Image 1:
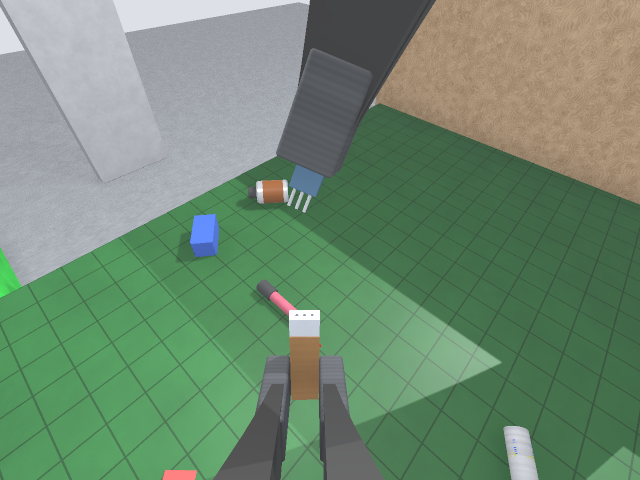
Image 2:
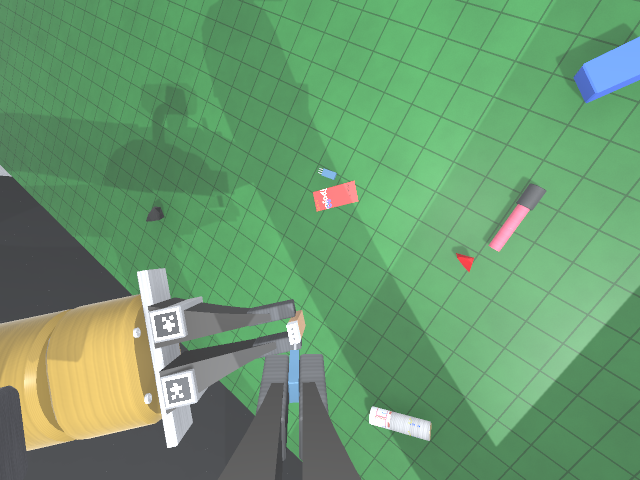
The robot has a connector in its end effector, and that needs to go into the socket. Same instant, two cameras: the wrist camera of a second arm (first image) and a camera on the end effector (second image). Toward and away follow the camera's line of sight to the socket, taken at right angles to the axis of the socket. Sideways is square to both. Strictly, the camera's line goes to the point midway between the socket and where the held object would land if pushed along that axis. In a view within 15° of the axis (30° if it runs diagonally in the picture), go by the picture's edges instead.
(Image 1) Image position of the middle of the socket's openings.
[304, 314]

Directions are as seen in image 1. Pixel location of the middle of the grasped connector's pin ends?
[296, 208]

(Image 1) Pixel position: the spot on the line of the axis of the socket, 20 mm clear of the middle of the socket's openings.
[304, 261]

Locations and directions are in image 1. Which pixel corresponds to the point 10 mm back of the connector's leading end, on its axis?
[307, 178]

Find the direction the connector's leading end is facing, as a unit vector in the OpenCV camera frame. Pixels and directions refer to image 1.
[-0.37, 0.87, 0.34]

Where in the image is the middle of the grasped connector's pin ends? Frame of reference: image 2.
[295, 348]

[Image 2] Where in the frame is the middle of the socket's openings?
[293, 334]

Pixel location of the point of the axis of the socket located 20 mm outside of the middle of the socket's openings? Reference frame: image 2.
[287, 346]

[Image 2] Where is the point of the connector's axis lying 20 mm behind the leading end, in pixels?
[294, 386]

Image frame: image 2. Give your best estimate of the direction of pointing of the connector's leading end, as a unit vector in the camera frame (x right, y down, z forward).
[-0.05, -0.31, 0.95]

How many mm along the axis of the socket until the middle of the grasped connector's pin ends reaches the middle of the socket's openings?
35.3 mm

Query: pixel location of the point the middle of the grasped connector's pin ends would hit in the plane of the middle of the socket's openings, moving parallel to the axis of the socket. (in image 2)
[303, 327]

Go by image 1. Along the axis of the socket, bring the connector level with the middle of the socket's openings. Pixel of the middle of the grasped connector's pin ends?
[297, 304]

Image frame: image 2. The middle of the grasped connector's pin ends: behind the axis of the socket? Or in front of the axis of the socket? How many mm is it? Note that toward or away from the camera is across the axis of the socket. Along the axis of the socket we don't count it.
in front, 5.3 mm

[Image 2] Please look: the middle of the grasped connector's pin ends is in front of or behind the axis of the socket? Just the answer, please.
in front

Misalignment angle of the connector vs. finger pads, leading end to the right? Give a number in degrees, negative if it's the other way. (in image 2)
0.0

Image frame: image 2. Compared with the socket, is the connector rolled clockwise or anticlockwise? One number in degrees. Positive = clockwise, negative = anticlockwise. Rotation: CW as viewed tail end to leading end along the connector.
11.3

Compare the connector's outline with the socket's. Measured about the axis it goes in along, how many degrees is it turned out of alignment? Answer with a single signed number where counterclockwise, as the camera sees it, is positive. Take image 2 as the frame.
-11.3 degrees

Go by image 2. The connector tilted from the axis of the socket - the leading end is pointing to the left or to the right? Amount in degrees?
left, 12.0°

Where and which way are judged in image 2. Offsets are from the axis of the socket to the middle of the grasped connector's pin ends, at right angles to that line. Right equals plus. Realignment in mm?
-3.5 mm

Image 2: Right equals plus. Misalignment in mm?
3.5 mm

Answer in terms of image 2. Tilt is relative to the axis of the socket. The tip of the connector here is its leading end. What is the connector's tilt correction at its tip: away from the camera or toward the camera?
The tip needs 17.3° away from the camera.

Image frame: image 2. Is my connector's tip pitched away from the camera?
No.
